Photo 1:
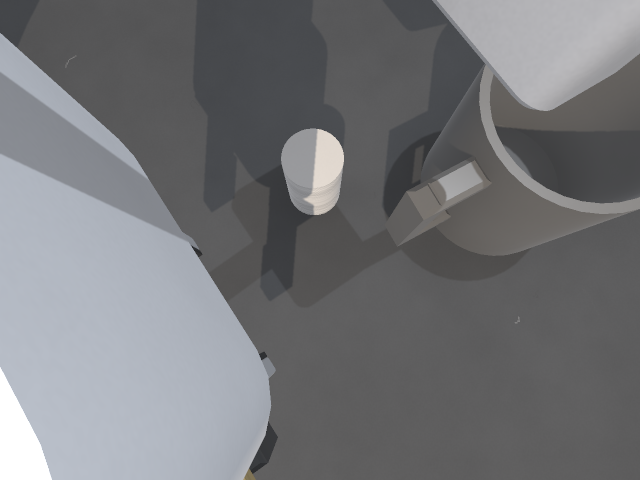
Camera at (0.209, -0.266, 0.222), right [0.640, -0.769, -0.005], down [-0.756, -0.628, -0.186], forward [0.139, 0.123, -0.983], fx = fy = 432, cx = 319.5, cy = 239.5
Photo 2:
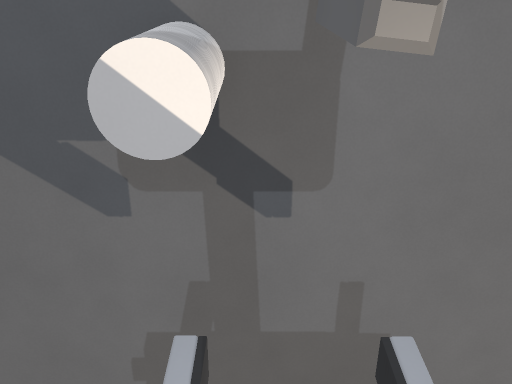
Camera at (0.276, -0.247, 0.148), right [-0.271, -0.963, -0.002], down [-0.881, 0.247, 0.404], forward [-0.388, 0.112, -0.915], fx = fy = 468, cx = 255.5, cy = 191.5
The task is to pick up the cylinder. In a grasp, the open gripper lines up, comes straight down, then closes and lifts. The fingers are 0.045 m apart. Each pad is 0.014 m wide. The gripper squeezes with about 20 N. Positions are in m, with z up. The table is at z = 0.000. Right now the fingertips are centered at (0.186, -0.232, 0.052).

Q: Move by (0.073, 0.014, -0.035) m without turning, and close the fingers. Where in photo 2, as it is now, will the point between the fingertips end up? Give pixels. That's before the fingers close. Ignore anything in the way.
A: (172, 77)

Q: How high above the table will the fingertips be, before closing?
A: 0.017 m

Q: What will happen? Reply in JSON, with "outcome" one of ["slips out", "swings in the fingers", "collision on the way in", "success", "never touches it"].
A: {"outcome": "success"}

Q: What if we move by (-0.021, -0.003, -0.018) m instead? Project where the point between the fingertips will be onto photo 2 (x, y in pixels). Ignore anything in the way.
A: (312, 361)
